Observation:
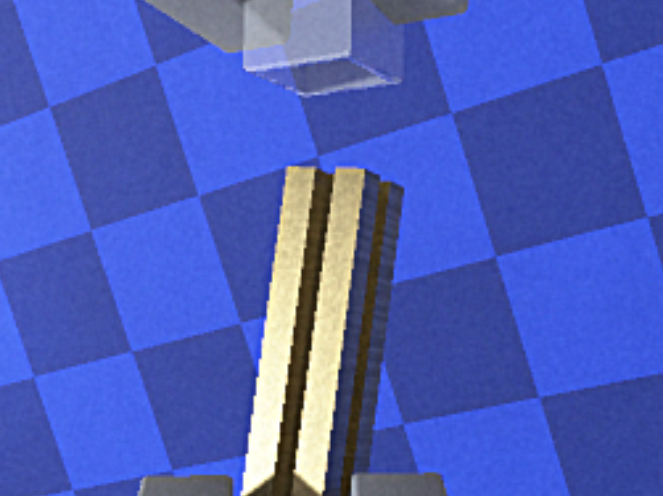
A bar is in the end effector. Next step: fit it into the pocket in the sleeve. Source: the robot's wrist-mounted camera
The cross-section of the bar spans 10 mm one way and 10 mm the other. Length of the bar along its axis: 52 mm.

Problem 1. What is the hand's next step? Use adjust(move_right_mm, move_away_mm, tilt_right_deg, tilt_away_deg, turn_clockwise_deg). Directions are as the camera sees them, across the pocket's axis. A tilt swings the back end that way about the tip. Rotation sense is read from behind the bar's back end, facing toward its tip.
adjust(-2.5, 2.7, 8, 0, 1)
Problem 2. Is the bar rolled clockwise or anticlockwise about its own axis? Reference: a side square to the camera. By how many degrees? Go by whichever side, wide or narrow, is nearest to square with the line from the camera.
30° anticlockwise
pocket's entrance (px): [325, 77]
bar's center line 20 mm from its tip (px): [323, 350]
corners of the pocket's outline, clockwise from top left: [258, 72], [346, 58], [389, 82], [306, 94]
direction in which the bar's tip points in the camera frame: [0.13, -0.99, 0.10]
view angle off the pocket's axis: 75°
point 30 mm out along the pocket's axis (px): [324, 331]
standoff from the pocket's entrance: 12.5 mm
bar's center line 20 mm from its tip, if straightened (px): [347, 351]
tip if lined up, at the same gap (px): [325, 181]
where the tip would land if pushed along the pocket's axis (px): [346, 71]
